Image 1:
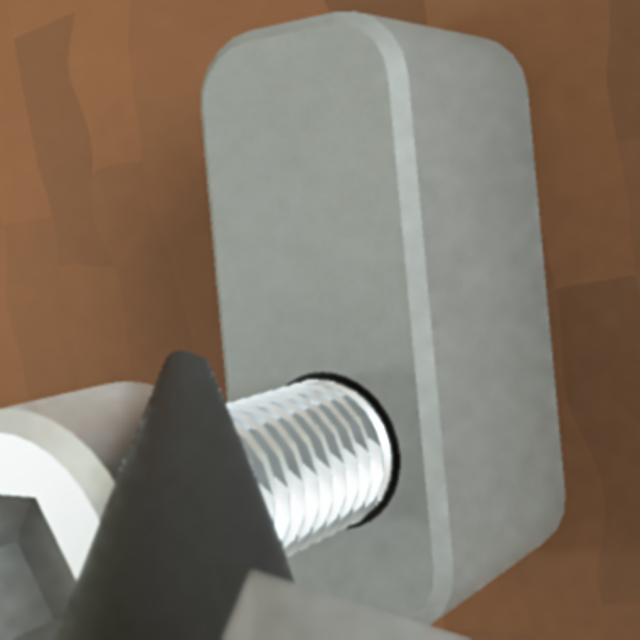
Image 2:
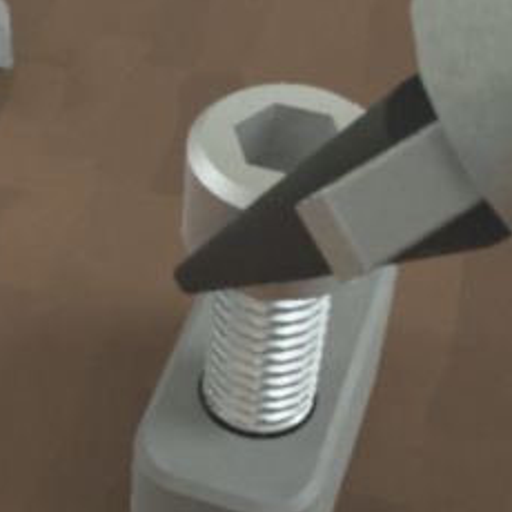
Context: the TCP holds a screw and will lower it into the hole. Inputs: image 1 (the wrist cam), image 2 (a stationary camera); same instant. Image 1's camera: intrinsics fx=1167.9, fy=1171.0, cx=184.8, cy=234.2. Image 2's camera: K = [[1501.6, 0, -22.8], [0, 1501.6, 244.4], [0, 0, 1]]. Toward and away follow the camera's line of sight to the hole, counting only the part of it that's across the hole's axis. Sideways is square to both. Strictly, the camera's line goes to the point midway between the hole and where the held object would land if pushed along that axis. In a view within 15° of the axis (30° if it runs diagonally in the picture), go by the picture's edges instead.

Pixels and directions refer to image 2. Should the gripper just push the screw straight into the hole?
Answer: Yes. It's lined up and straight, so push it straight in.
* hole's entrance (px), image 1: [329, 450]
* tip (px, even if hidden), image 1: [329, 450]
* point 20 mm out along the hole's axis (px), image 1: [246, 483]
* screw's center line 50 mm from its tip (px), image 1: [81, 547]
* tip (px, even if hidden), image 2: [258, 392]
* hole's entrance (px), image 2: [257, 392]
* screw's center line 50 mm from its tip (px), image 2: [283, 188]
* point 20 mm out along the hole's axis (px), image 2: [266, 318]
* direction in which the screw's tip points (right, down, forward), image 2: [0.05, 0.71, 0.70]
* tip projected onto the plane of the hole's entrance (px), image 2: [258, 393]
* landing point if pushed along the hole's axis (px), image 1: [330, 450]
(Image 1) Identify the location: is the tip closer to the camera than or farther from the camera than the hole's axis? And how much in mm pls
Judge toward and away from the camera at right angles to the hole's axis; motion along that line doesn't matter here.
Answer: 0 mm
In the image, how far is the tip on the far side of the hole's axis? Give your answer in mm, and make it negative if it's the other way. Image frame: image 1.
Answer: 0
